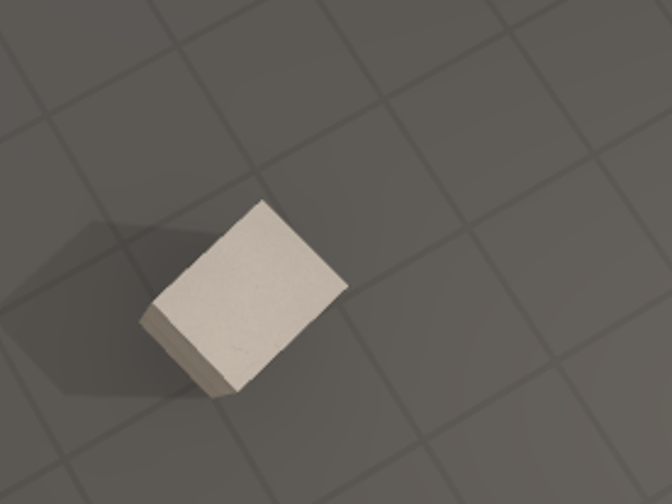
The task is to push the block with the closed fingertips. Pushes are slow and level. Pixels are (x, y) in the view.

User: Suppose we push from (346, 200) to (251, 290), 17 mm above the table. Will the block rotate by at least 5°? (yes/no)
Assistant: no
